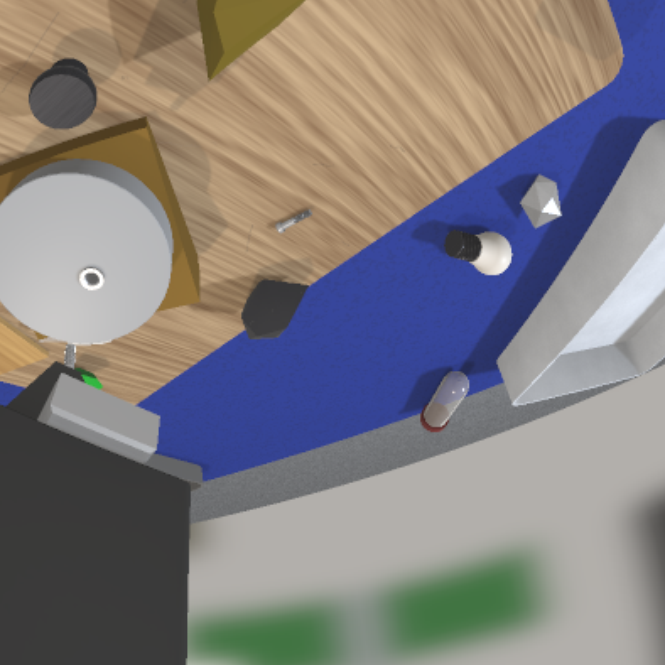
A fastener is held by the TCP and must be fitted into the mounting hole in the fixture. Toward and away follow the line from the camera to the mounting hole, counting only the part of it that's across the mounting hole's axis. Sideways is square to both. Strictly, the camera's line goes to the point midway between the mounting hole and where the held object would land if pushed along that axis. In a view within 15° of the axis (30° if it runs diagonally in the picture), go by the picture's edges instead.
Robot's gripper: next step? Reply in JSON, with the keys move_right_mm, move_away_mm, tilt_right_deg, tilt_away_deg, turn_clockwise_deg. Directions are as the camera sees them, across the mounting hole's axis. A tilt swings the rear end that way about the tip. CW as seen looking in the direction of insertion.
{"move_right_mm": -0.4, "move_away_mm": 3.6, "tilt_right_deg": -8, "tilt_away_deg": -1, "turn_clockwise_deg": 0}

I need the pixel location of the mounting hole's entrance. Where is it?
(91, 279)

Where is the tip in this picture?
(70, 347)

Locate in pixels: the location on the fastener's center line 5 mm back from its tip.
(69, 359)

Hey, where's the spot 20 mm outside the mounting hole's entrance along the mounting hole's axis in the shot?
(80, 311)

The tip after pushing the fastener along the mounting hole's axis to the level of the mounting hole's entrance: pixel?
(95, 271)
